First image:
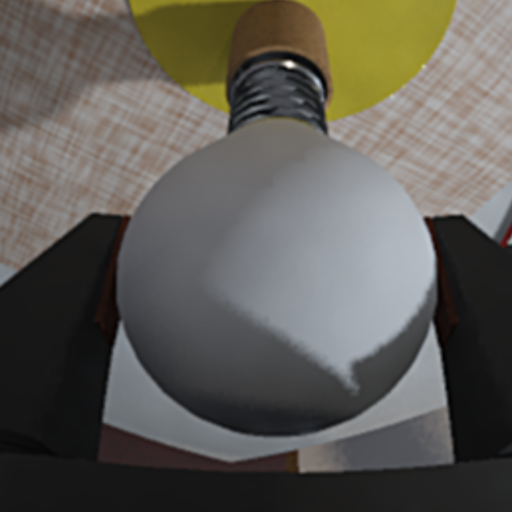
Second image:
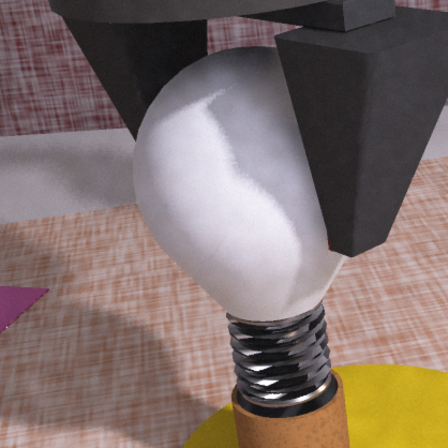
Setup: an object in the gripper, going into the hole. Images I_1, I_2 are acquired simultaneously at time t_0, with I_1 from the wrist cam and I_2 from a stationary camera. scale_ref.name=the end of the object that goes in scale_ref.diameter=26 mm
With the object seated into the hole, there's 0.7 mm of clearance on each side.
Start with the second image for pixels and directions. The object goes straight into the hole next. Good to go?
Yes. It's lined up and straight, so push it straight in.
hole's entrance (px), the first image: [278, 92]
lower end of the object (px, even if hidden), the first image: [277, 96]
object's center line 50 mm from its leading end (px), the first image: [277, 242]
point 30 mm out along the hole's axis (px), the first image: [278, 167]
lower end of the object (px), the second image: [285, 383]
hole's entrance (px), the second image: [287, 389]
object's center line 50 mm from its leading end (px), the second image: [261, 210]
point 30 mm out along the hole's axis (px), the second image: [273, 289]
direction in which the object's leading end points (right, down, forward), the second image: [0.10, 0.88, 0.46]
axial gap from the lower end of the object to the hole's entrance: 1.8 mm
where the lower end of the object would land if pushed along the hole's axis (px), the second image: [285, 389]
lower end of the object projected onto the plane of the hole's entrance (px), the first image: [277, 92]
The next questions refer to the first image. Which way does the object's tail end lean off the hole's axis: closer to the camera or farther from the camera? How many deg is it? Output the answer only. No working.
0 deg
